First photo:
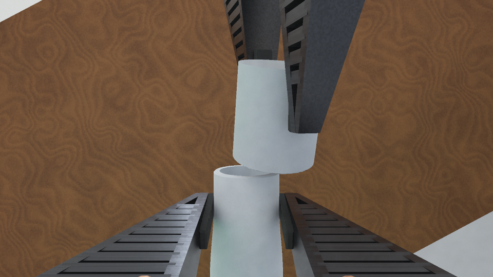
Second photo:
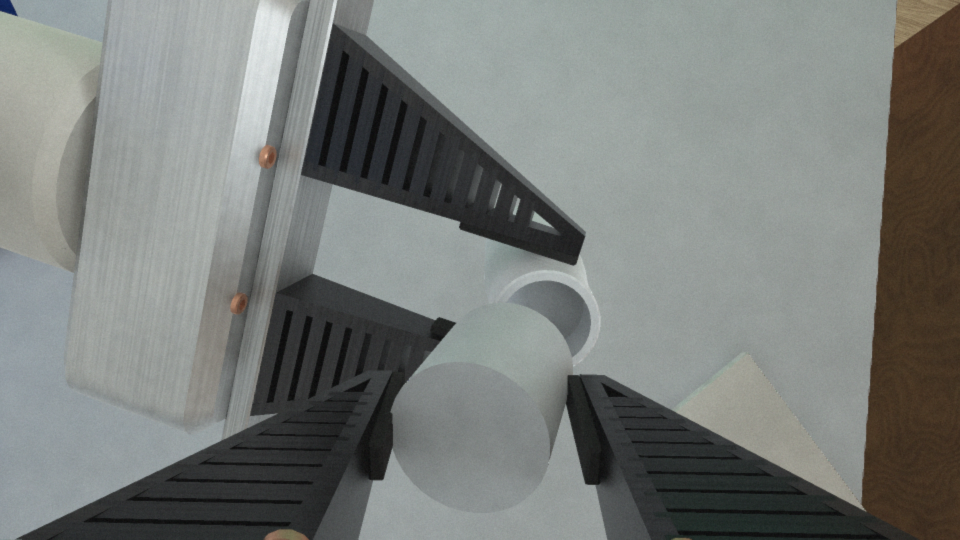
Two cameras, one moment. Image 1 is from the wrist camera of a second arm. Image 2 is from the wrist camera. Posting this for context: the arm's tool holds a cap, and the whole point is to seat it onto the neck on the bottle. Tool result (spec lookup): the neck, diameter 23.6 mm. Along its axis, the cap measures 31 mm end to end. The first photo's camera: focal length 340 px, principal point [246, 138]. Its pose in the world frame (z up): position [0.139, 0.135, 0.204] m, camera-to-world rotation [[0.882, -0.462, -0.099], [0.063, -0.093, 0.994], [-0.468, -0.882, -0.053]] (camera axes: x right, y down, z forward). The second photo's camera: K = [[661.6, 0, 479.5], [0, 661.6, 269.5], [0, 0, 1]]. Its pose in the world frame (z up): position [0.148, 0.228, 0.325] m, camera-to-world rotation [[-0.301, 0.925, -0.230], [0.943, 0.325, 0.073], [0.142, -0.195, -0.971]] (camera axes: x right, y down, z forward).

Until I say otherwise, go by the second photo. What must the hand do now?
Tilt the cap's tail end 13° right, pivoting on its leading end. Move the cap 9.1 mm right and 5.7 mm to the near side. Then guide it straight on.
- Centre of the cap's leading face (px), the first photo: [272, 157]
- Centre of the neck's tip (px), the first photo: [246, 170]
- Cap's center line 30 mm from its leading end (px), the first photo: [281, 68]
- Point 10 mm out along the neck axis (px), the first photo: [246, 142]
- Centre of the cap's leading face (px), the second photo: [507, 364]
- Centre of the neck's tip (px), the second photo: [545, 324]
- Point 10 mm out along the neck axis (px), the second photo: [549, 341]
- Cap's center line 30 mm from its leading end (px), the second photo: [469, 436]
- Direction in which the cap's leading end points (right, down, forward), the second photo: [0.25, -0.26, 0.93]
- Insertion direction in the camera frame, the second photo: [0.02, -0.26, 0.96]
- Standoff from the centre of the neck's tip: 5.5 mm
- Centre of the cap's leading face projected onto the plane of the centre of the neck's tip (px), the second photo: [506, 354]
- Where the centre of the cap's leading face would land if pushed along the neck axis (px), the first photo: [272, 173]
